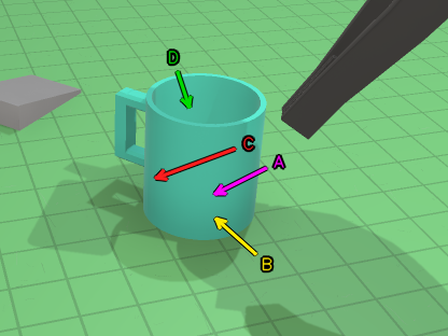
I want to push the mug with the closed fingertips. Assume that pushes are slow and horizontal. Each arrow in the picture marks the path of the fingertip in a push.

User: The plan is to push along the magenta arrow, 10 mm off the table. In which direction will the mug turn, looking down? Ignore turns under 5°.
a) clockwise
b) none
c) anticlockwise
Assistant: a
